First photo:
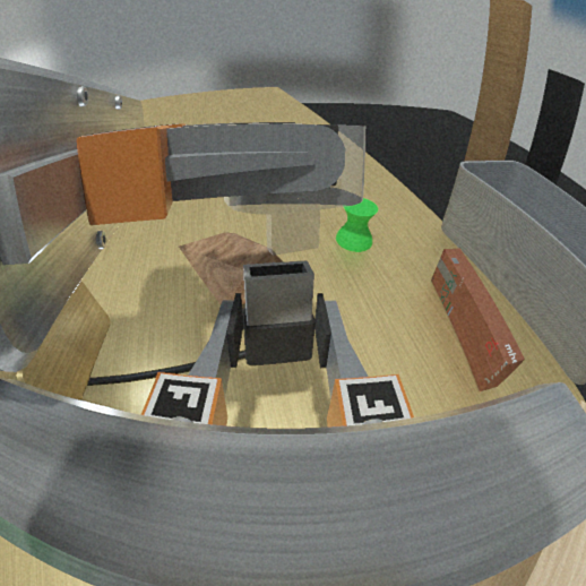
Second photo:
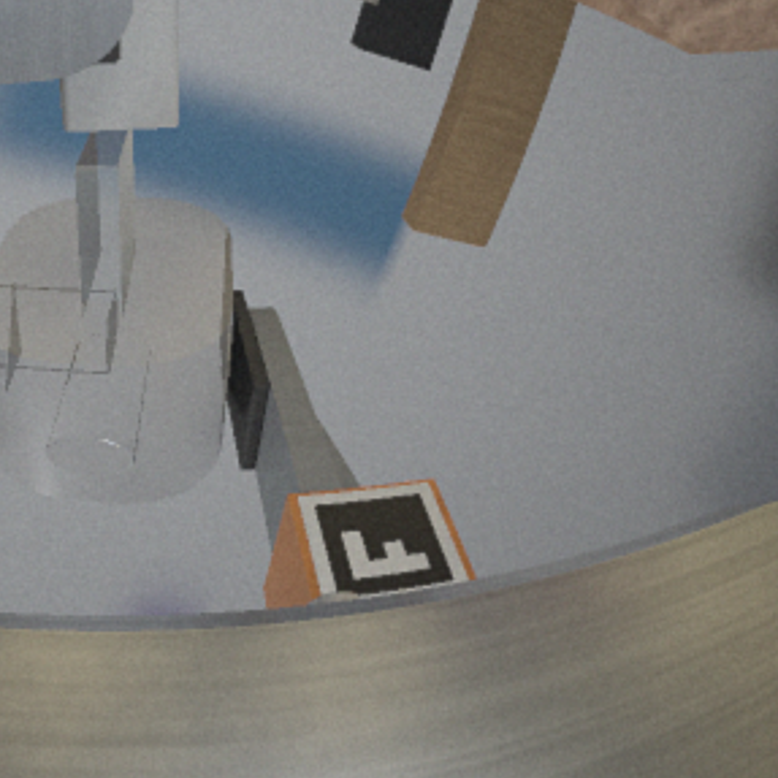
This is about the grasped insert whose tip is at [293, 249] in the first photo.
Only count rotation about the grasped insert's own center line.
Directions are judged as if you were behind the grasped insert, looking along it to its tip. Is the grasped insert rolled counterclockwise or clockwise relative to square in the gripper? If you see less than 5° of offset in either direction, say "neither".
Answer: counterclockwise
